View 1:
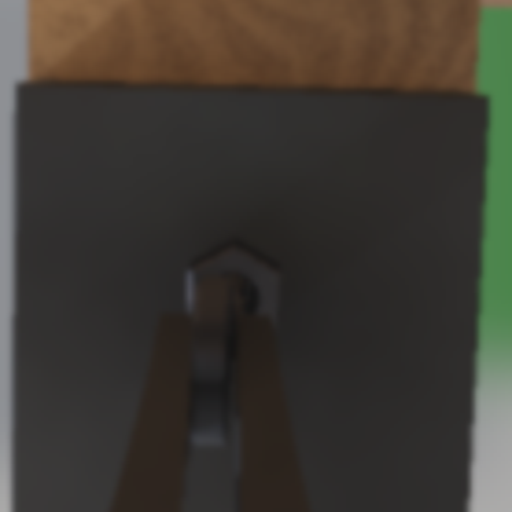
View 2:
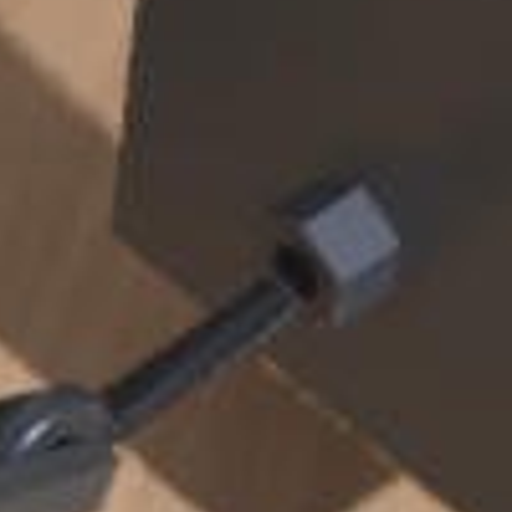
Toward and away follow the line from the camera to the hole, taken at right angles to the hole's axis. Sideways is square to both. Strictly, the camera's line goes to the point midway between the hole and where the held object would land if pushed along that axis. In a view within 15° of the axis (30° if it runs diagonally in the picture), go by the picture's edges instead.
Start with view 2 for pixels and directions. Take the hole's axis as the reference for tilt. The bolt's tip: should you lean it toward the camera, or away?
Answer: toward

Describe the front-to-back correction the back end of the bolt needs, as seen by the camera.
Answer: Leaning away from the camera

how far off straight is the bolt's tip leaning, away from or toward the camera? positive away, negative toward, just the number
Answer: +3°

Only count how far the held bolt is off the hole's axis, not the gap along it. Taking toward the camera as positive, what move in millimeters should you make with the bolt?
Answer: 1.3 mm

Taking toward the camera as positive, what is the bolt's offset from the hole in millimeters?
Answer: -1.3 mm

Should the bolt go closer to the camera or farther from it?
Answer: Closer

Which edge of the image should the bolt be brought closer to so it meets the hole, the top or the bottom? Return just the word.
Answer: top

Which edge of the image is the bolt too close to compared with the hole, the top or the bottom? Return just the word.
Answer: bottom

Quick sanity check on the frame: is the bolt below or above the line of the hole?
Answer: Below
